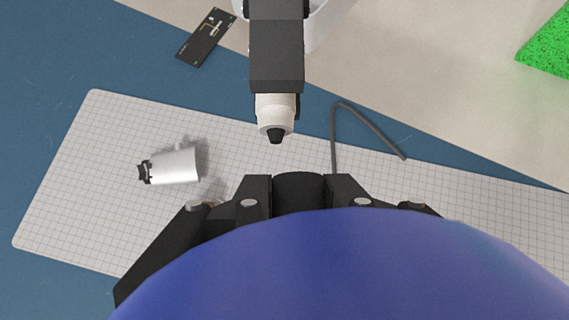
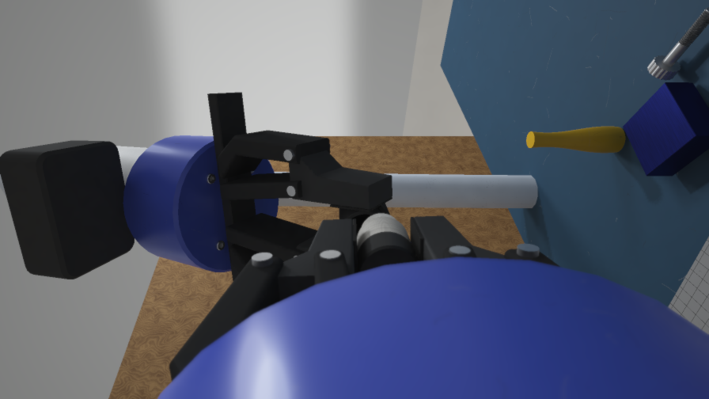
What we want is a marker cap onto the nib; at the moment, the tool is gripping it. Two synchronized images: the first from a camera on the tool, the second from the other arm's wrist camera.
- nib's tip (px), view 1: (275, 142)
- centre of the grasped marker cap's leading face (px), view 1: (297, 178)
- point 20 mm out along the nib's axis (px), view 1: (276, 192)
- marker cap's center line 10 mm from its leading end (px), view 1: (298, 204)
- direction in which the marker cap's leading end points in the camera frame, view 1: [-0.01, -0.95, 0.31]
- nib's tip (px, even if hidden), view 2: (379, 227)
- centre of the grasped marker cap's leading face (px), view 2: (364, 234)
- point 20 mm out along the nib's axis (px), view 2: (376, 211)
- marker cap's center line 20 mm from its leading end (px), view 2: (361, 218)
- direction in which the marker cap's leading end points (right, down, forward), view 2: [0.05, 0.27, -0.96]
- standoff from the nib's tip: 15.8 mm
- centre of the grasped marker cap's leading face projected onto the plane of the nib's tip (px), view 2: (365, 249)
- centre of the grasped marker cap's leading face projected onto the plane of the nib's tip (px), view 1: (296, 138)
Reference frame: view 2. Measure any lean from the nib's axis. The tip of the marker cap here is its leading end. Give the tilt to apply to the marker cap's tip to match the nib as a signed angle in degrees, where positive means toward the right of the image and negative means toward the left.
-2.2°
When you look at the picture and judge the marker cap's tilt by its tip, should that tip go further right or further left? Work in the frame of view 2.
The tip should go further left.
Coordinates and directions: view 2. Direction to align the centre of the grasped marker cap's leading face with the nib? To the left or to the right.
right
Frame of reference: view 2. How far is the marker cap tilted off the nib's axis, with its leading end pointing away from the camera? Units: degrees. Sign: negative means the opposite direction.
0.4
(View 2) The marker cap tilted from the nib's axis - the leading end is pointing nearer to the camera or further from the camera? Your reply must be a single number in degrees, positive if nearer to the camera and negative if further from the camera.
-0.4
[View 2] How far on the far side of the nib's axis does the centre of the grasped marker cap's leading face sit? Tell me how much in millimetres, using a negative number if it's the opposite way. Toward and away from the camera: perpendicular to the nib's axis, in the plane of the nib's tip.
7.5
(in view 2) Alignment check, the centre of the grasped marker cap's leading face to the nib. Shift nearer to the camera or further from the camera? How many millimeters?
7.5 mm nearer
